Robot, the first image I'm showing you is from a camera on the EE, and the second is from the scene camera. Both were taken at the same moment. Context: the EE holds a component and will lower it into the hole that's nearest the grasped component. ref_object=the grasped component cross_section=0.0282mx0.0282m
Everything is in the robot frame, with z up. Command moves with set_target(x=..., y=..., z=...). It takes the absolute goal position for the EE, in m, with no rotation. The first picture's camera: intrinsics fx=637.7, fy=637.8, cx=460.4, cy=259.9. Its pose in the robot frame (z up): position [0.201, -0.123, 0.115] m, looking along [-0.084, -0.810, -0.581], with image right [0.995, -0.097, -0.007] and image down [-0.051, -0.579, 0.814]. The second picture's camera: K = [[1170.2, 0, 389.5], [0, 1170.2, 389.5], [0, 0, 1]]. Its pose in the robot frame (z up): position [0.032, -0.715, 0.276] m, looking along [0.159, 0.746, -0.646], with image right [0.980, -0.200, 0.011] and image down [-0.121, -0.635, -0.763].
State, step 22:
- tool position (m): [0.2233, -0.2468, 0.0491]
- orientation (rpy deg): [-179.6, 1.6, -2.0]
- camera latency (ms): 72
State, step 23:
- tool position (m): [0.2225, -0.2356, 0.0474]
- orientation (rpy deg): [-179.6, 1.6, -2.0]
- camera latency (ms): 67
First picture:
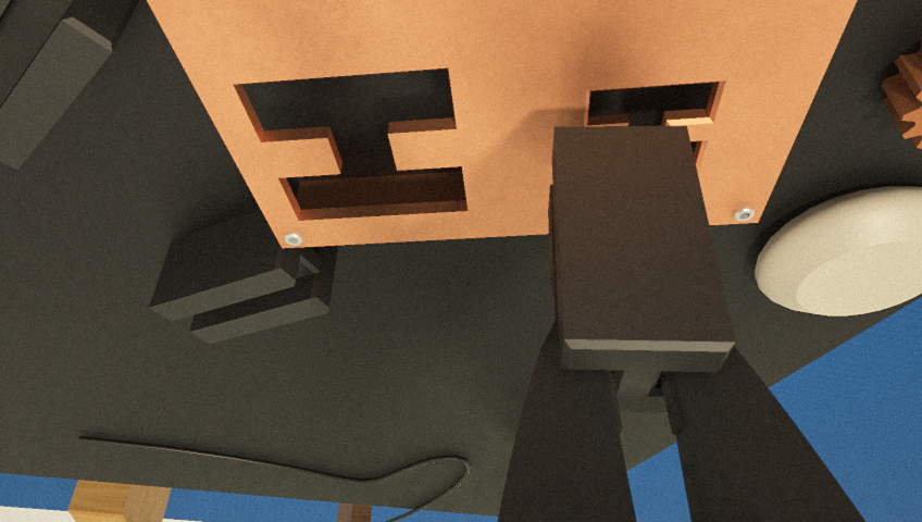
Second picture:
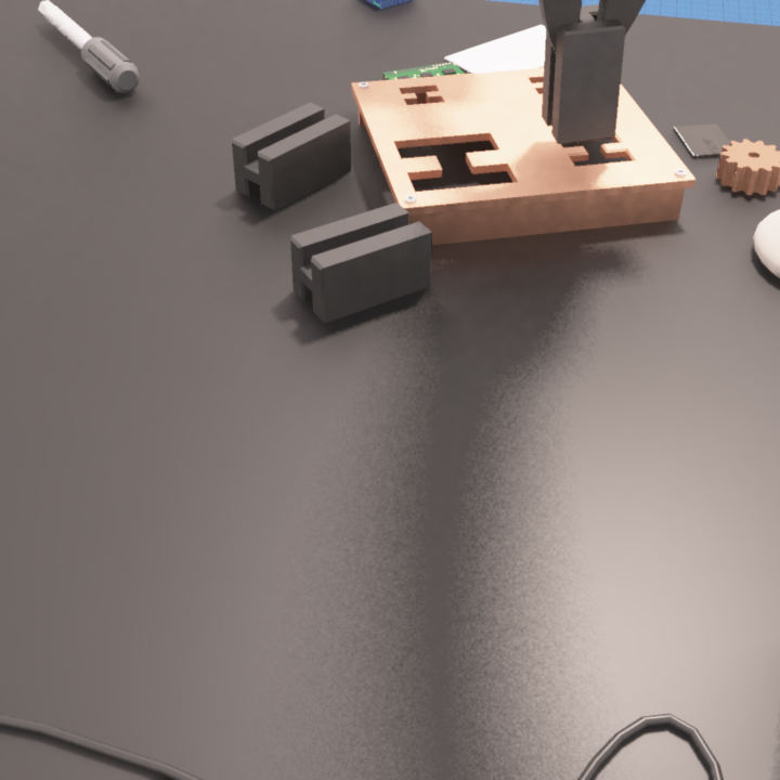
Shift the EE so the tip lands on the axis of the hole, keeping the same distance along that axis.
set_target(x=0.2324, y=-0.2365, z=0.0474)

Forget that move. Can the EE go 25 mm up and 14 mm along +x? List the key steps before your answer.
Now at [0.2225, -0.2356, 0.0474]
Move by [0.0140, 0.0000, 0.0250]
x: 0.2225 + 0.0140 = 0.2365
y: -0.2356 + 0.0000 = -0.2356
z: 0.0474 + 0.0250 = 0.0724
Answer: set_target(x=0.2365, y=-0.2356, z=0.0724)
